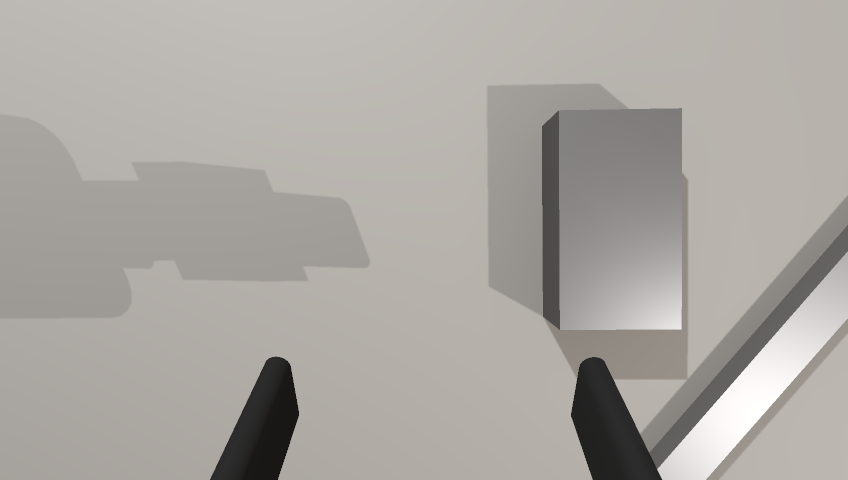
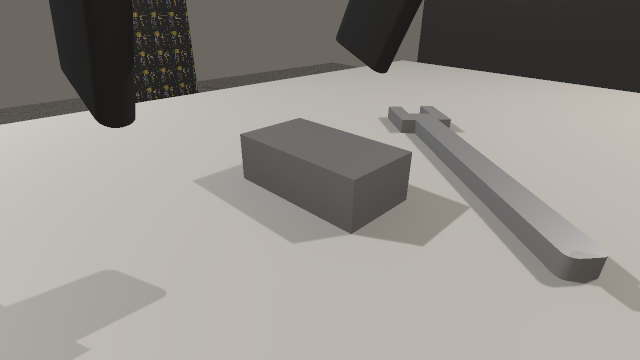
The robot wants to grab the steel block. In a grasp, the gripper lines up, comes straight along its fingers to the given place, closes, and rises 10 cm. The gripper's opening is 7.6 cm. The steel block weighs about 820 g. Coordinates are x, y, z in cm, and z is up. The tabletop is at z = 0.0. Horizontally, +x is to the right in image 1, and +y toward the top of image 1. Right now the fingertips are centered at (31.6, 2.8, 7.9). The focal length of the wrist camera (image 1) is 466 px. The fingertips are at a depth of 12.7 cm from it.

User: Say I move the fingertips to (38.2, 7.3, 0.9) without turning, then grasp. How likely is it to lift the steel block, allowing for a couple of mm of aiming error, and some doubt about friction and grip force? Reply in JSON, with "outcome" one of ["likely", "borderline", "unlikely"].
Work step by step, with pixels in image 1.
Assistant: Open fingertips: (498, 224) and (681, 223)
Their height above the table: 0.9 cm
Way in: clear.
The fingers overlap it by 2.6 cm from their tips.
Width at the pads: 4.5 cm
Once gripped, the pads press on it head-on.
Weight: about 820 g
Center of mass: (606, 220)
The pads can hold that.
Answer: {"outcome": "likely"}
